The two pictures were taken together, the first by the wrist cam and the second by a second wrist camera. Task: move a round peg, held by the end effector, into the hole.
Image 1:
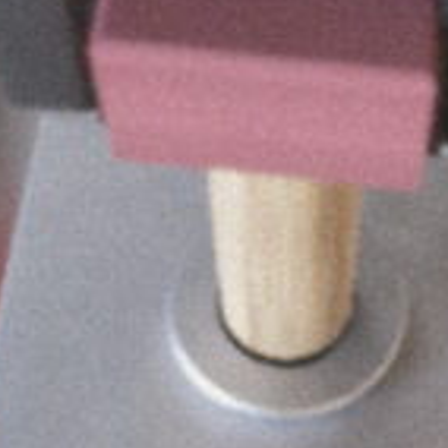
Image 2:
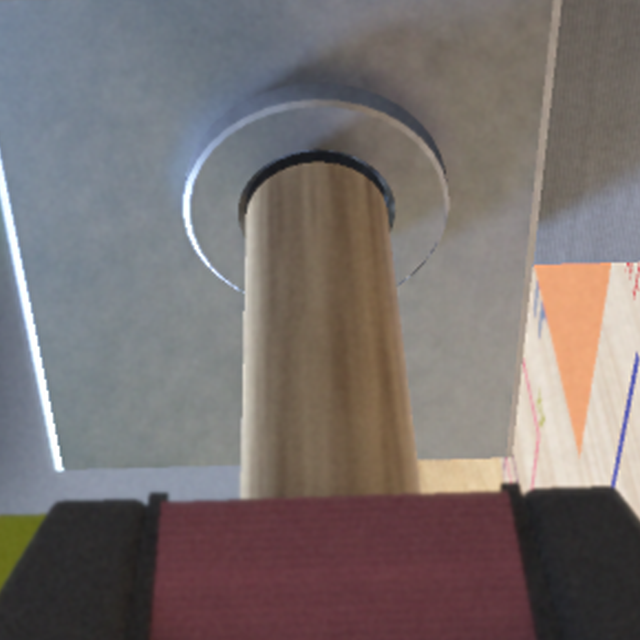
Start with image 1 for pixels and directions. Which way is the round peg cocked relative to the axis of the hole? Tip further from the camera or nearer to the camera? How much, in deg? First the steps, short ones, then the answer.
Tip at [287, 302]
30 mm back along its center line: [285, 122]
If it were straight, that would be at [282, 123]
The difference has a component of 0.7 px further from the camera
At about 11.43 px/mm, that's 0.7 / 11.43 = 0.1 mm
Its rear end leans asin(0.1 / 30) = 0° that way
=> 0°
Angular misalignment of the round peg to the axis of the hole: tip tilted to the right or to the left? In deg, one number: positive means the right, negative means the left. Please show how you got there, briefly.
Tip at [287, 302]
30 mm back along its center line: [285, 122]
If it were straight, that would be at [282, 123]
The difference has a component of 2.6 px to the right
At about 13.66 px/mm, that's 2.6 / 13.66 = 0.2 mm
Its rear end leans asin(0.2 / 30) = 0° that way
=> 0
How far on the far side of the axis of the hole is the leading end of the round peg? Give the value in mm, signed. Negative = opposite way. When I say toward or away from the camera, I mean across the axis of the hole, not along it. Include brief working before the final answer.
Image 1: tip at [287, 302], hole at [287, 303]
Image 2: tip at [316, 214], hole at [316, 213]
Let g be the gap along the axis, d the offset away from image 1's camera, and s the offset to the right in image 1
s ≈ 0.0 mm
In image 1 it looks 0.1 mm out along the axis: 0.44 g + 0.9 d = 0.1
In image 2 it looks 0.1 mm out along the axis: 0.62 g - 0.78 d - 0.1 s = 0.1
Solving: g = 0.2 mm, d = 0.0 mm
=> 0.0
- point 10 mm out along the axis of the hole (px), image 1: [286, 253]
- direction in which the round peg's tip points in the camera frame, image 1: [-0.08, 0.44, 0.90]
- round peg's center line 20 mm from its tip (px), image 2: [325, 384]
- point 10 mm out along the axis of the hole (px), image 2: [319, 291]
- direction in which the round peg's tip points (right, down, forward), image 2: [-0.02, -0.60, 0.80]
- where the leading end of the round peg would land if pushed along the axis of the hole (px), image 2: [316, 213]
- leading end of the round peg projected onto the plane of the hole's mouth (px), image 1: [287, 303]
